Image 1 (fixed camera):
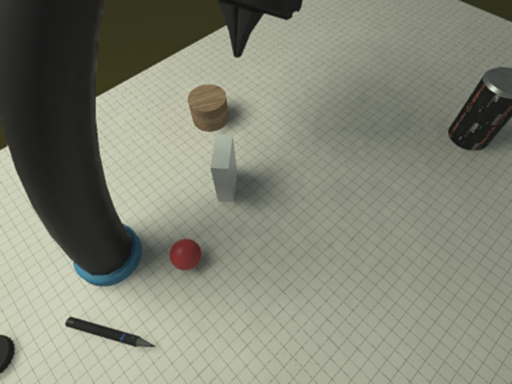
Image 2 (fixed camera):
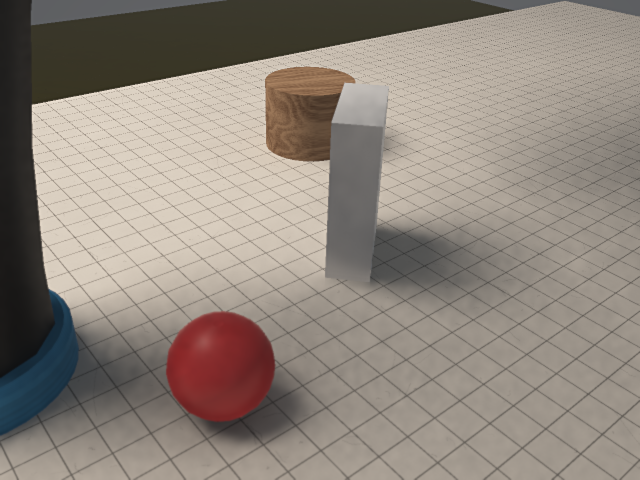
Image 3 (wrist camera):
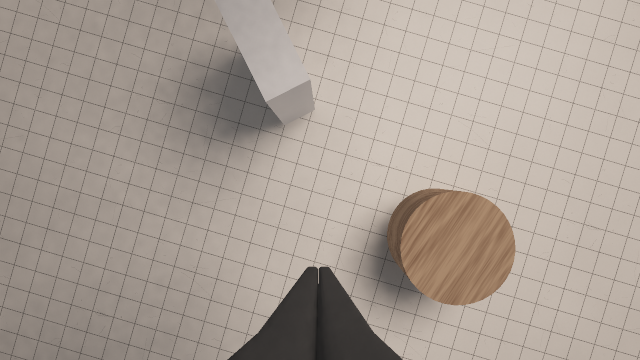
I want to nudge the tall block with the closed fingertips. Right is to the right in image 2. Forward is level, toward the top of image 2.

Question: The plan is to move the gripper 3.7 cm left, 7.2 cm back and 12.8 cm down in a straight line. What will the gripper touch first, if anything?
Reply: The tall block
